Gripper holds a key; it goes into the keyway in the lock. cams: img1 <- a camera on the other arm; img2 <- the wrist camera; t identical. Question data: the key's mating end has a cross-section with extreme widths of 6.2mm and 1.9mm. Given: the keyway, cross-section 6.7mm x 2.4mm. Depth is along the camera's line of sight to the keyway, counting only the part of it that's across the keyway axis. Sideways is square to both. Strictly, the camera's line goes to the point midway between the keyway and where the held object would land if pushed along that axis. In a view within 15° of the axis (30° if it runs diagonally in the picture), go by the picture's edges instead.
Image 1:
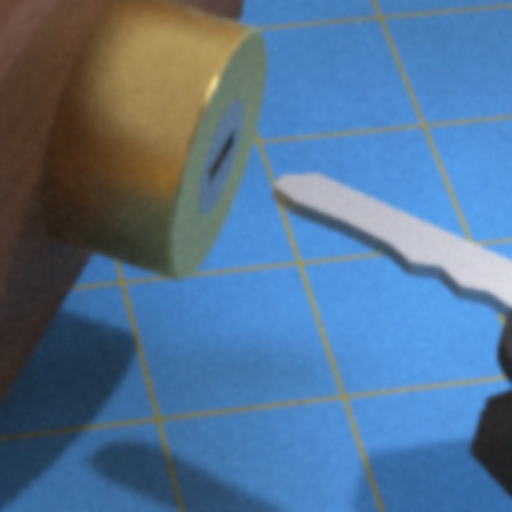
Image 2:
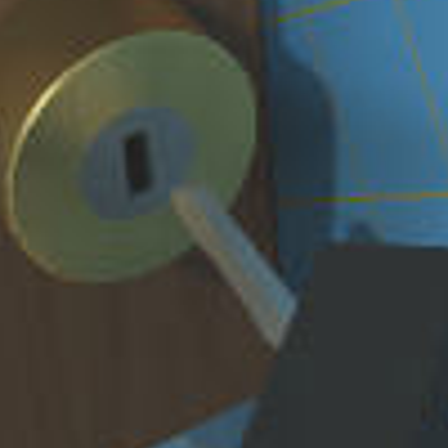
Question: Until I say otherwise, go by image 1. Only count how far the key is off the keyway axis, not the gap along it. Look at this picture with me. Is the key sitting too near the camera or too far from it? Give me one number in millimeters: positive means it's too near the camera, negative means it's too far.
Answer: -0.9 mm
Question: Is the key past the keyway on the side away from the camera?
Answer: Yes
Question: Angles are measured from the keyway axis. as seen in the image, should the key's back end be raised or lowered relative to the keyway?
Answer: it should be raised.
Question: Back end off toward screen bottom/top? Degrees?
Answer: Toward screen bottom, 6°
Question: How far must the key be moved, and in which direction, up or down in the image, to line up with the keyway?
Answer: 1.1 mm up
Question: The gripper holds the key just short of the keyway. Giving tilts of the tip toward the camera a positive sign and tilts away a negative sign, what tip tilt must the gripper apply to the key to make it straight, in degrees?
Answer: +7°
